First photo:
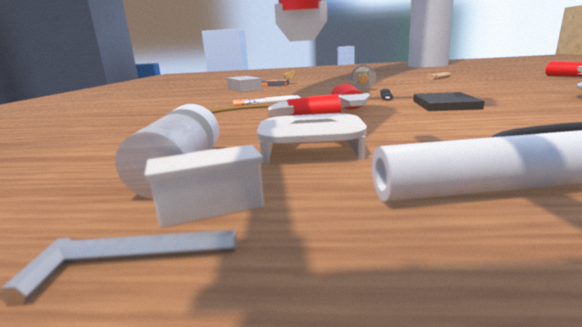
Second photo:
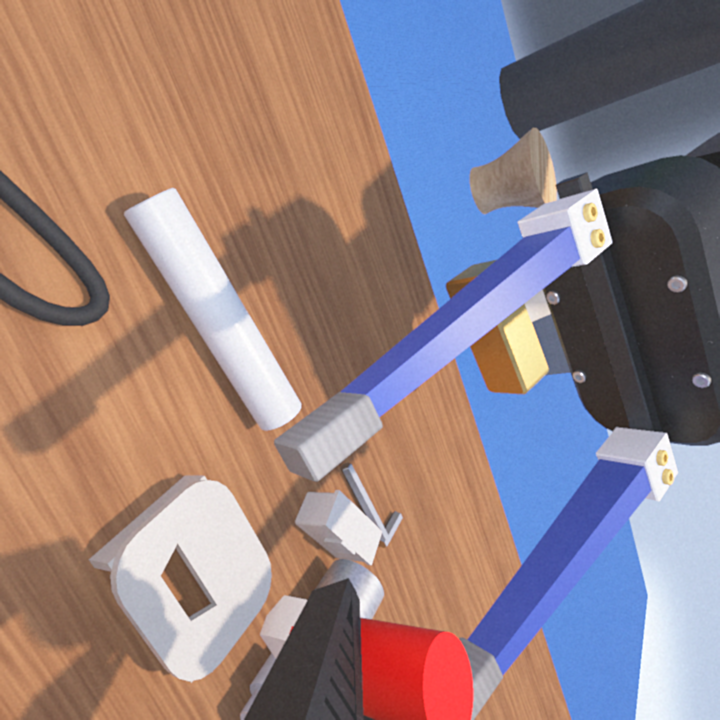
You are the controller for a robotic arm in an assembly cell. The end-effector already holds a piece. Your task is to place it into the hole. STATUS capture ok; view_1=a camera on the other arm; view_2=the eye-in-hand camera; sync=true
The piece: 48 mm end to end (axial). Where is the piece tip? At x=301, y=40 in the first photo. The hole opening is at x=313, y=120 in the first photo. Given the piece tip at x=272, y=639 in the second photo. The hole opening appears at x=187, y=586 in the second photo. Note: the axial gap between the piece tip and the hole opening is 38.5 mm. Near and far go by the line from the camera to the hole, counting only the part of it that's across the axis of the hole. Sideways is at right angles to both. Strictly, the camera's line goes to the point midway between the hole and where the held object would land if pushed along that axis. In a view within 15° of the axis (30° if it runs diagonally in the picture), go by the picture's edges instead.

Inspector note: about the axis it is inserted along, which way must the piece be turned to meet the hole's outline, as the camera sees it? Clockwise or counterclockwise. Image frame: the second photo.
clockwise
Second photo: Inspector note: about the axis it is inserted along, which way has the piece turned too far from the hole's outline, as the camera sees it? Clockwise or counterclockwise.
counterclockwise
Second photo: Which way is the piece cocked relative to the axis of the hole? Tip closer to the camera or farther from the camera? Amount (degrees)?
0.0 deg
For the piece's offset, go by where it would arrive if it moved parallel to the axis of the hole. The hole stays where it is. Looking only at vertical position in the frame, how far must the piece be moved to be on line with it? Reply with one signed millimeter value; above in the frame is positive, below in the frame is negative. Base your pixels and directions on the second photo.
+7 mm
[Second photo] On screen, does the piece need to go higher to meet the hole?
Yes
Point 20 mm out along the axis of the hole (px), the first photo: x=312, y=80
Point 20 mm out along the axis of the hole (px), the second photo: x=231, y=596
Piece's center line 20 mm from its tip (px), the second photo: x=335, y=656
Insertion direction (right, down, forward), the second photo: [-0.79, 0.13, 0.59]
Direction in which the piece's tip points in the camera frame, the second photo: [-0.79, 0.13, 0.59]
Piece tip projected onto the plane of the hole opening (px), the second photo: x=180, y=613
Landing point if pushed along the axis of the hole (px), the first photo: x=304, y=119
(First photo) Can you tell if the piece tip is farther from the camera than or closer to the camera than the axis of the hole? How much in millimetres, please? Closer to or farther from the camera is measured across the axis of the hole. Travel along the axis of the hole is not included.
5 mm farther
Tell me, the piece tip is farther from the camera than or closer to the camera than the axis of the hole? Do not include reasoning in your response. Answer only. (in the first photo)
Farther
